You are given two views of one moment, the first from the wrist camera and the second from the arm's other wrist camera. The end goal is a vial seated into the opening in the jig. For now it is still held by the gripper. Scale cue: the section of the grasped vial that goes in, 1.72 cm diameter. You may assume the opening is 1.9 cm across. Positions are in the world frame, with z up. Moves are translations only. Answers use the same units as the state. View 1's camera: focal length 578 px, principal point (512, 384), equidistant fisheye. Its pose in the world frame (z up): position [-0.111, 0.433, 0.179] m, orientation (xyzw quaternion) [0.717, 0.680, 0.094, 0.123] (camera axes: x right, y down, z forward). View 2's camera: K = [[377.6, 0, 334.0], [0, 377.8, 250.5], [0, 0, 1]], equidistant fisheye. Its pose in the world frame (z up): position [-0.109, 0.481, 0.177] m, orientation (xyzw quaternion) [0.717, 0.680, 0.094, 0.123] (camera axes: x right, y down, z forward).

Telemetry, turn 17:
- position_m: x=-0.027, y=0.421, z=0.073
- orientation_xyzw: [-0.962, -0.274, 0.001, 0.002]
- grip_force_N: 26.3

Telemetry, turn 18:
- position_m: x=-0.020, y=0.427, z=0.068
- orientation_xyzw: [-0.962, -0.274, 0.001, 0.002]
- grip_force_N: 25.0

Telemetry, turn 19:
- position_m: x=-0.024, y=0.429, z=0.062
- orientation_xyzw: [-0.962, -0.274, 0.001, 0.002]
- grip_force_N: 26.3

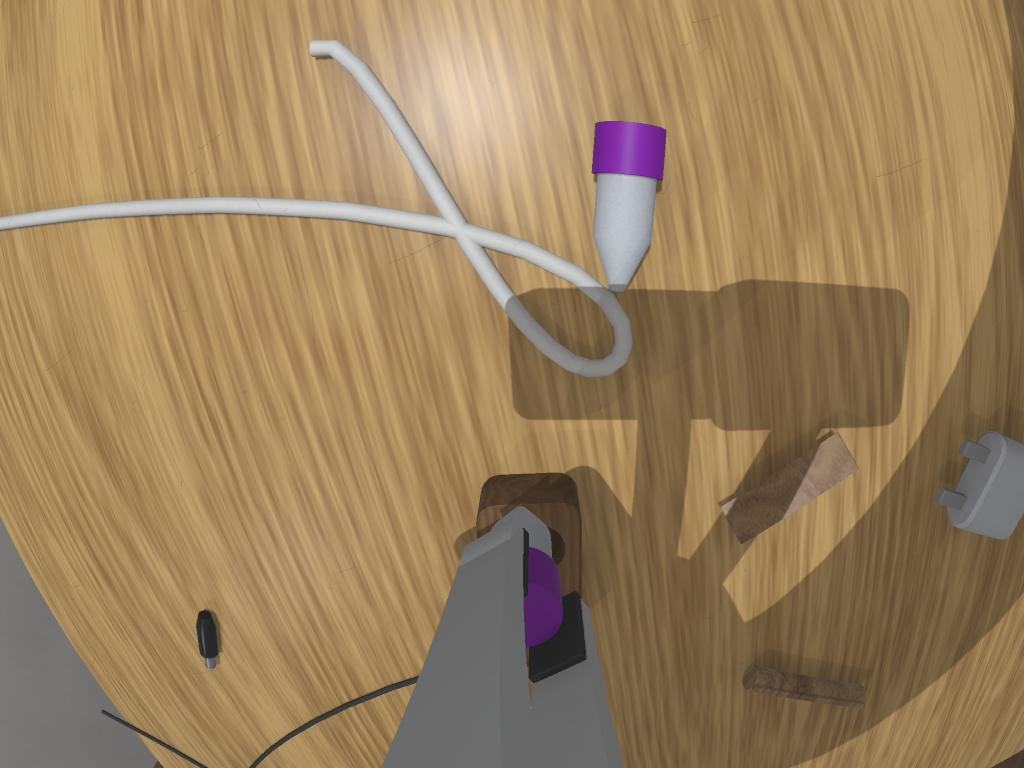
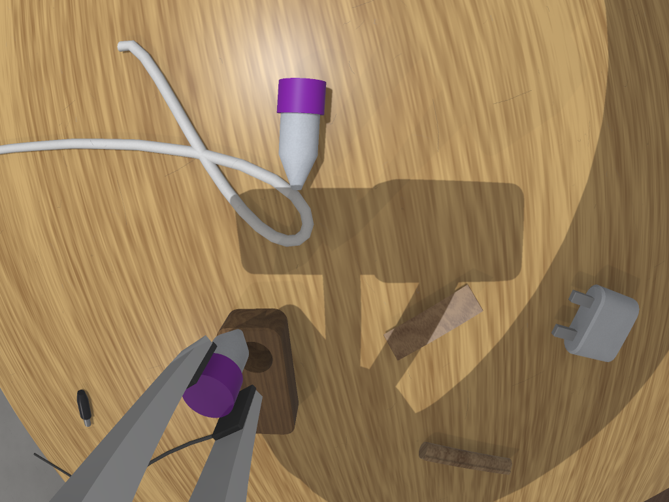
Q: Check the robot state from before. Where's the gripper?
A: x=-0.024, y=0.429, z=0.062

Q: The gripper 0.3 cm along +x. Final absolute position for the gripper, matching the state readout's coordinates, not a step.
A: x=-0.021, y=0.429, z=0.062

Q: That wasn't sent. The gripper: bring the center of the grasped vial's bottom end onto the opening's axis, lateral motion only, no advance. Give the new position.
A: x=-0.007, y=0.433, z=0.062
